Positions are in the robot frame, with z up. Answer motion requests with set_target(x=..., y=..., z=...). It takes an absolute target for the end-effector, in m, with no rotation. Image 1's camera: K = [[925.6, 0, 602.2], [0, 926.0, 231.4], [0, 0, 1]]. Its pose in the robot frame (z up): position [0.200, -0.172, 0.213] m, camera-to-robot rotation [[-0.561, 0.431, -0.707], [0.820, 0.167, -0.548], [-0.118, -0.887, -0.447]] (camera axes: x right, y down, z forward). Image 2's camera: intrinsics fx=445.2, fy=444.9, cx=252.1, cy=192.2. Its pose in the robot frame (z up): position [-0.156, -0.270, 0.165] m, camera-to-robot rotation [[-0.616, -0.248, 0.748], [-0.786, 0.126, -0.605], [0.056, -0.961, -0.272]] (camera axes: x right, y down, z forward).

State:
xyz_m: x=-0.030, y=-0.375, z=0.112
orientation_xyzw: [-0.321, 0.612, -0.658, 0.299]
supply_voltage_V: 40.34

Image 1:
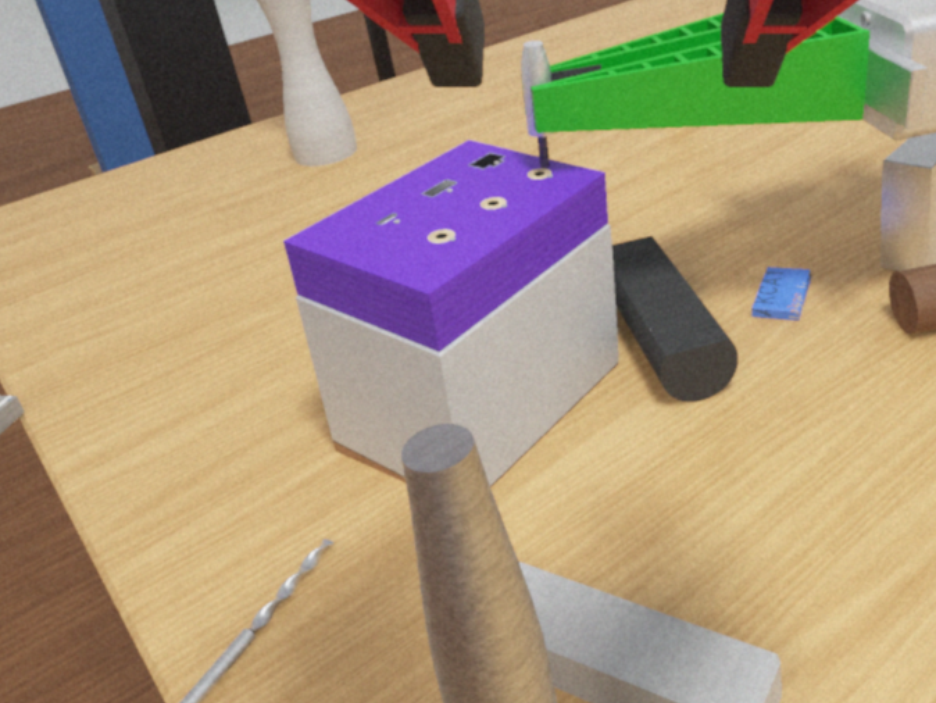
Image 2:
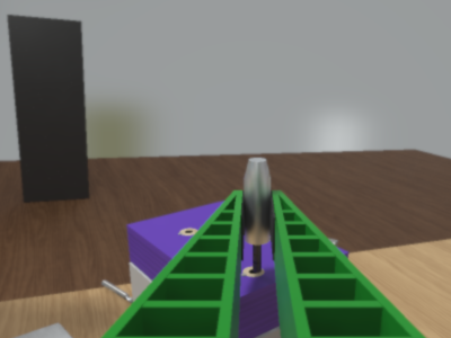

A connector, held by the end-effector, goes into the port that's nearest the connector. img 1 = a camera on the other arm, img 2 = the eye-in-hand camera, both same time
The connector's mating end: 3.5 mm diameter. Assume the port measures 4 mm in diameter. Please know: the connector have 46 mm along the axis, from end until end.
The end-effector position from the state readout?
x=-0.030, y=-0.375, z=0.112
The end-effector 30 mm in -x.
set_target(x=-0.060, y=-0.375, z=0.112)
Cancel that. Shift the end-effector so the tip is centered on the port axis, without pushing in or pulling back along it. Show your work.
Now at x=-0.030, y=-0.375, z=0.112
Move by x=0.003, y=-0.001, z=0.000
x: -0.030 + 0.003 = -0.027
y: -0.375 - 0.001 = -0.376
z: 0.112 + 0.000 = 0.112
Answer: set_target(x=-0.027, y=-0.376, z=0.112)
